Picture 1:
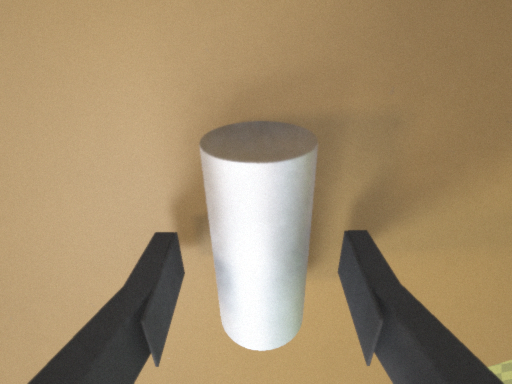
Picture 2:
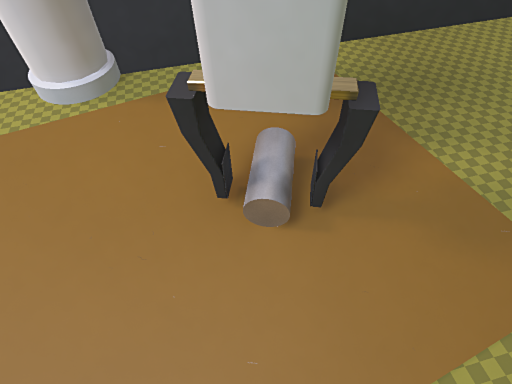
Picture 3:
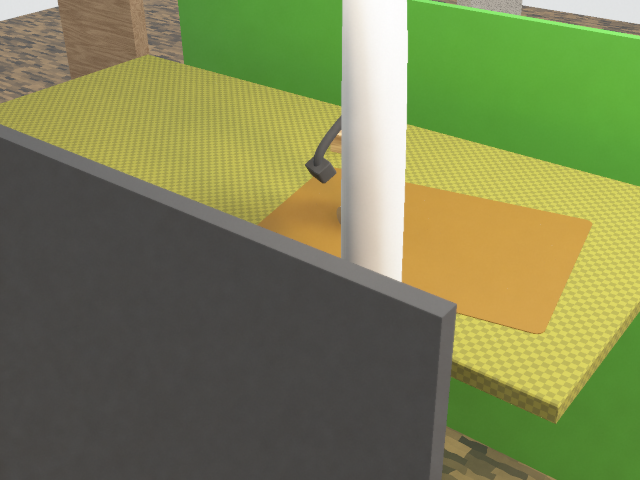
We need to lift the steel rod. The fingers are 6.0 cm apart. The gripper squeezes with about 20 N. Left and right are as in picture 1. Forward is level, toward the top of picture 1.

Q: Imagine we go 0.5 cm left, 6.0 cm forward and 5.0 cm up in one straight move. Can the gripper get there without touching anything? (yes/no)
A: yes
